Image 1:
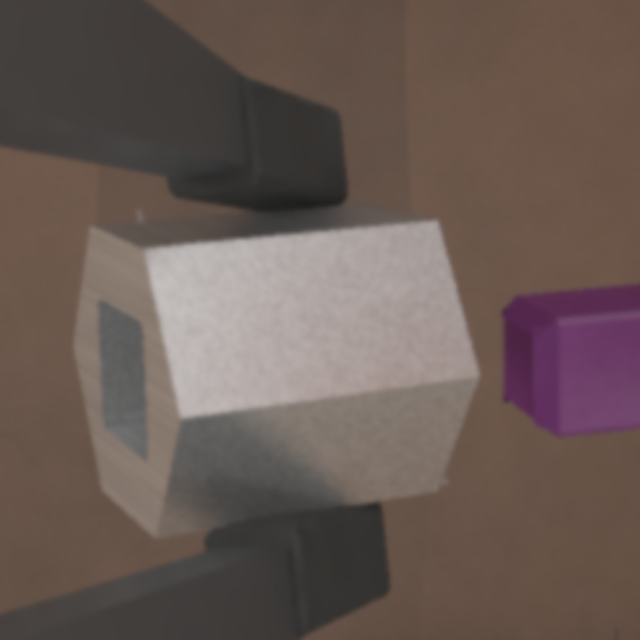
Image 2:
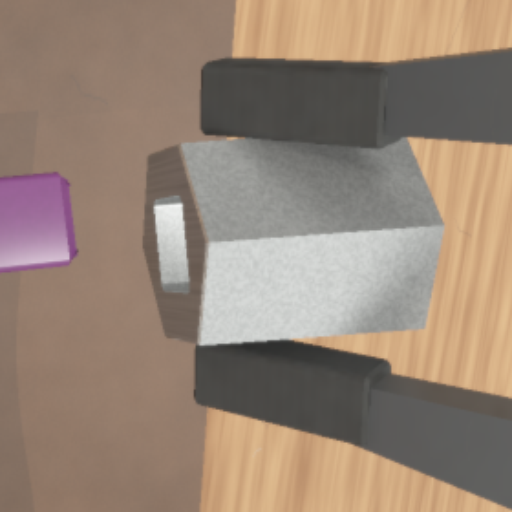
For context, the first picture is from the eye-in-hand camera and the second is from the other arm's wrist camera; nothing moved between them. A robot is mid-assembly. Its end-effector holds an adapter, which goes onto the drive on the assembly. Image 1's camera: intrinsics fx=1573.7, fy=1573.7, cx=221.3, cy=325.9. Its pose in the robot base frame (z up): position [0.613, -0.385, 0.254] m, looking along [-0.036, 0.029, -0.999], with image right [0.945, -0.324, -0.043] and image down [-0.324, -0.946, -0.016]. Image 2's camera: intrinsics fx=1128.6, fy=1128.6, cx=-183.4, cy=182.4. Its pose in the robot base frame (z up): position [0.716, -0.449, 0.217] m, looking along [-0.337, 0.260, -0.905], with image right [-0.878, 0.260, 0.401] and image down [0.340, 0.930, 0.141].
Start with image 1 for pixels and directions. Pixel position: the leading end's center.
[401, 342]

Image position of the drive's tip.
[518, 366]

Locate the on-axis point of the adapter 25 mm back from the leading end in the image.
[166, 372]

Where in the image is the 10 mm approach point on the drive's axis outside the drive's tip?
[426, 375]

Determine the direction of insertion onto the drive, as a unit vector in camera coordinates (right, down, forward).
[0.98, -0.09, 0.16]

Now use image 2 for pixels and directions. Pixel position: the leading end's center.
[171, 244]

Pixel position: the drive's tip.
[59, 219]

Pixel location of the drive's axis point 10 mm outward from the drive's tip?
[126, 213]

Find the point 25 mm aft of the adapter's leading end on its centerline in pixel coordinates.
[353, 231]

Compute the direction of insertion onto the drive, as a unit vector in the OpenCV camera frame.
[-0.98, 0.09, -0.20]

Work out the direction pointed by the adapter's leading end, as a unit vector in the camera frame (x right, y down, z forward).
[-1.00, 0.08, 0.02]

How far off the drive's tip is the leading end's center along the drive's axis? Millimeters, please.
13.9 mm

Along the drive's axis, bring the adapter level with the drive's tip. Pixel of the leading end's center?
[77, 254]

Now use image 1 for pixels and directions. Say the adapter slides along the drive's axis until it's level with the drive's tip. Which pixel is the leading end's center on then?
[533, 329]

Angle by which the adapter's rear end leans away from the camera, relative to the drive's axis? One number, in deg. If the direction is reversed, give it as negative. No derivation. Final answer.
-12

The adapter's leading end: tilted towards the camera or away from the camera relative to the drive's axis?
away

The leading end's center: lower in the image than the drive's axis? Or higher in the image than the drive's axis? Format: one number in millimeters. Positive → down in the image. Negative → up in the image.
-3.7

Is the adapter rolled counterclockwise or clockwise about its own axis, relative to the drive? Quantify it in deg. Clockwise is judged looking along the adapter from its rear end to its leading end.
0°

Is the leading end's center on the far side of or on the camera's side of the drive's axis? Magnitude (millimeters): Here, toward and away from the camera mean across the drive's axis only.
camera's side, 5.6 mm

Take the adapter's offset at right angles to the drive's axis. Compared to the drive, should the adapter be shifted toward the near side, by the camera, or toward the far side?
Toward the far side, 5.6 mm.

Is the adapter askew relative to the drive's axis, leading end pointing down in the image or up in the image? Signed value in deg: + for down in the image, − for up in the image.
-2

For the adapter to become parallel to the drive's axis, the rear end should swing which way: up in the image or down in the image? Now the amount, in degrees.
up, 2°

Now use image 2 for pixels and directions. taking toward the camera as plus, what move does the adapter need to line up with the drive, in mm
-4.5 mm
